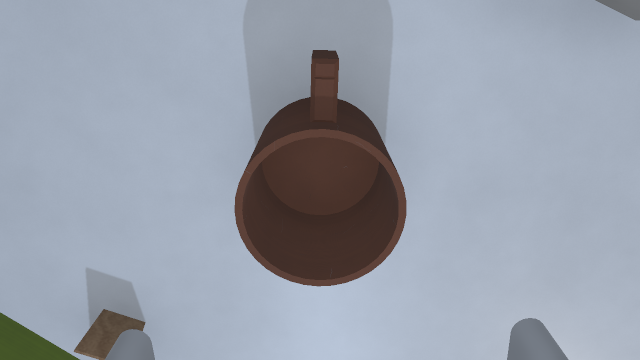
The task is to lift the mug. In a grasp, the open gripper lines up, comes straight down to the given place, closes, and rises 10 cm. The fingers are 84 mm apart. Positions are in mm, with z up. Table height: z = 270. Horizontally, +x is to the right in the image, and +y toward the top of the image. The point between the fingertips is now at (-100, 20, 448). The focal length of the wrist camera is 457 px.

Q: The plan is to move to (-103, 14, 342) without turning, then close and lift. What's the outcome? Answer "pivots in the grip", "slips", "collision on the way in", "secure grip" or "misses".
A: secure grip

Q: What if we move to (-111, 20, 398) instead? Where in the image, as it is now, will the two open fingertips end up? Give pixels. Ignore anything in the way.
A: (173, 252) and (418, 245)

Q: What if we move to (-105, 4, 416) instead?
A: (179, 325) and (444, 318)

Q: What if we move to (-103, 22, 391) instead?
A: (199, 238) and (436, 231)

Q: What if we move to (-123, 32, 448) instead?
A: (47, 314) and (411, 303)
